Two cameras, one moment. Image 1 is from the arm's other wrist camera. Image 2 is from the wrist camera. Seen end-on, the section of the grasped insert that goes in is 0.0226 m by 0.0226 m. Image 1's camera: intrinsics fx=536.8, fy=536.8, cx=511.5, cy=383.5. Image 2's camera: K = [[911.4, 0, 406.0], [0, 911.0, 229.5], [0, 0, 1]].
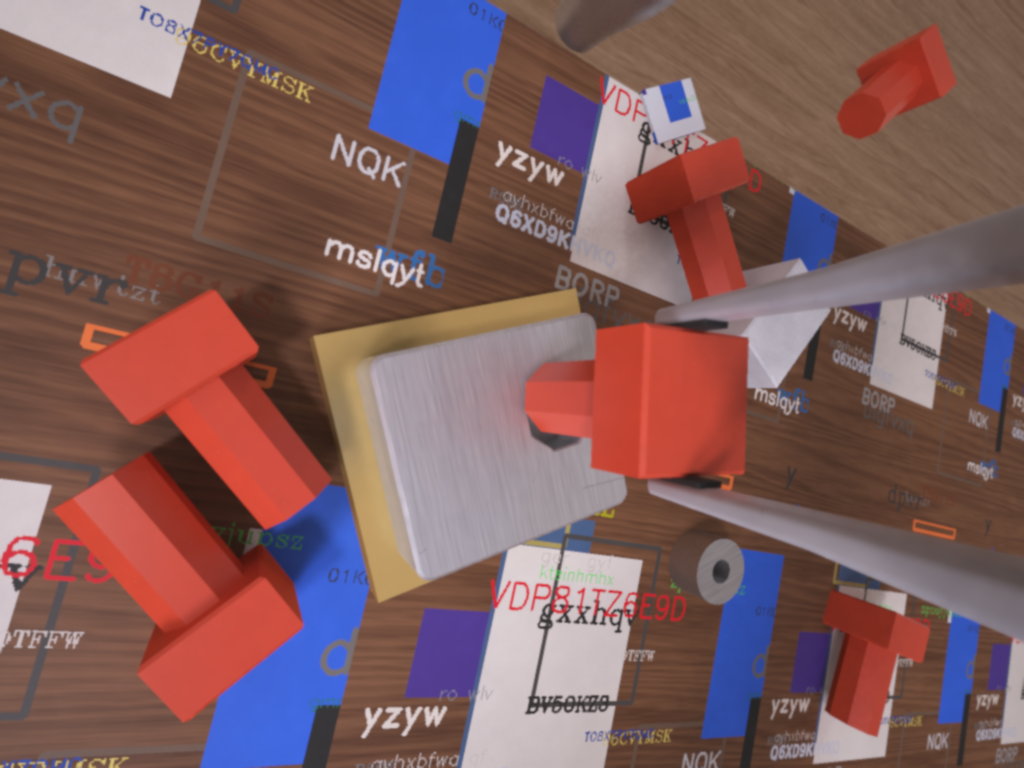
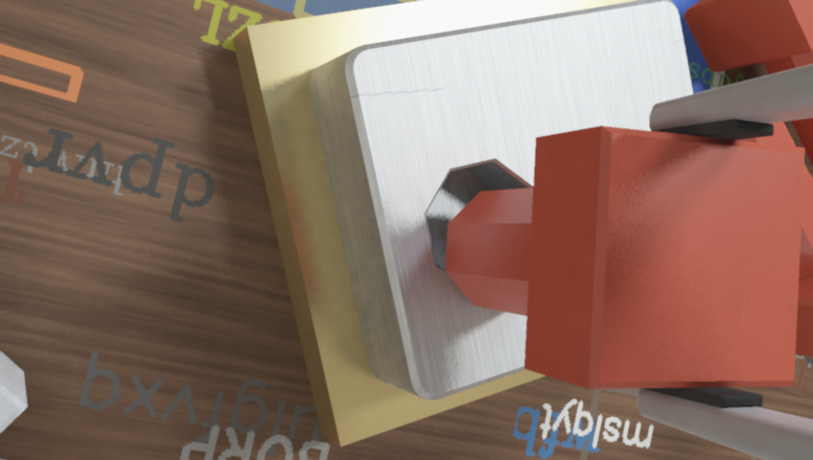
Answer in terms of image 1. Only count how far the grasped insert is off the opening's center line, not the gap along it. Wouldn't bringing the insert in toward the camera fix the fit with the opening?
No

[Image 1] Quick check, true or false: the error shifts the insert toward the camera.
True

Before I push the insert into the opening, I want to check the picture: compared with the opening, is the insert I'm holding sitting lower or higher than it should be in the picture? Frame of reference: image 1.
higher

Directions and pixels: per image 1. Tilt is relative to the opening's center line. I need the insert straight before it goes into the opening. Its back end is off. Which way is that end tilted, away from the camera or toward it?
Away from the camera.

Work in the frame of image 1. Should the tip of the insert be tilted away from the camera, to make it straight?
Yes
